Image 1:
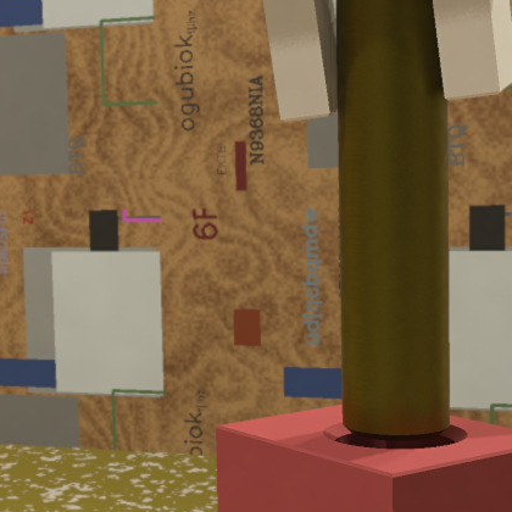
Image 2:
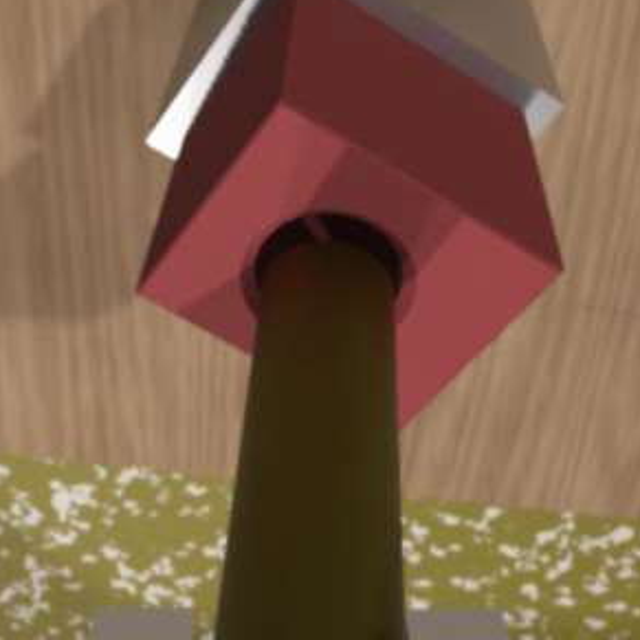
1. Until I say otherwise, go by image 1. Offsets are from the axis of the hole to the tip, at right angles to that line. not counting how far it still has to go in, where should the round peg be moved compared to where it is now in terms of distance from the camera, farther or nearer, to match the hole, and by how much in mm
nearer, 1.1 mm
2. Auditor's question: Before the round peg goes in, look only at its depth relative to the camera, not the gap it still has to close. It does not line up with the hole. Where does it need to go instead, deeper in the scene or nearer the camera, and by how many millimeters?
Nearer the camera, 1.1 mm
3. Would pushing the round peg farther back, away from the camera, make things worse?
Yes
